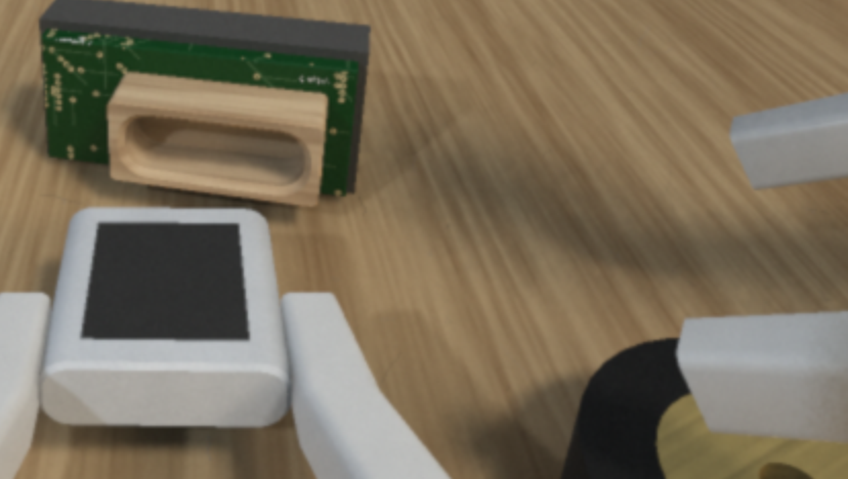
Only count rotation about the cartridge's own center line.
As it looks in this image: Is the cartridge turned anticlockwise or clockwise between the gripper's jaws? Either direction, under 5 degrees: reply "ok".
ok
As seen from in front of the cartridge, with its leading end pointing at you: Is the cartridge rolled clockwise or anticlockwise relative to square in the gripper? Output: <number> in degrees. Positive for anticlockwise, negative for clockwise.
0
